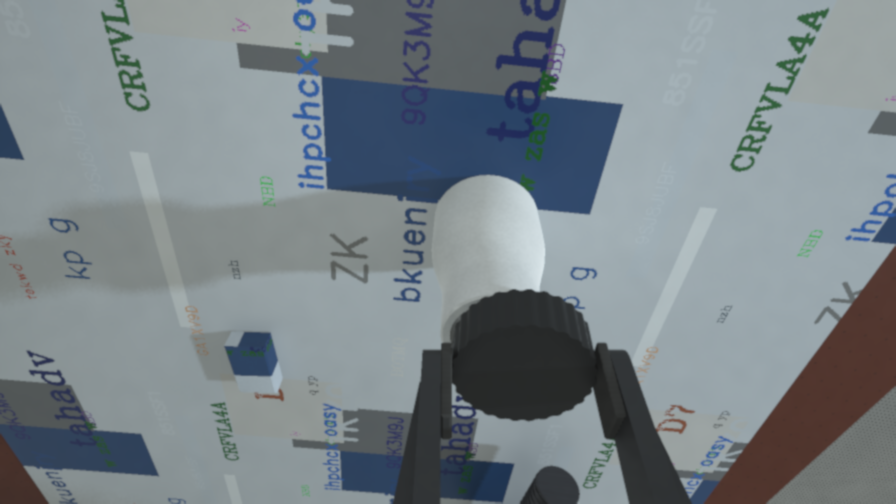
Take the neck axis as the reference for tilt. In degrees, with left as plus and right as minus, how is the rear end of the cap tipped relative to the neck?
+3°
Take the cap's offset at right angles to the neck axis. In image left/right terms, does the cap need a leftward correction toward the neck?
Yes
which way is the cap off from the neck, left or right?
right
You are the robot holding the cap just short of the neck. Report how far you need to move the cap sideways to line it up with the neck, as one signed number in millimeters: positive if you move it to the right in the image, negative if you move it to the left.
-6.5 mm
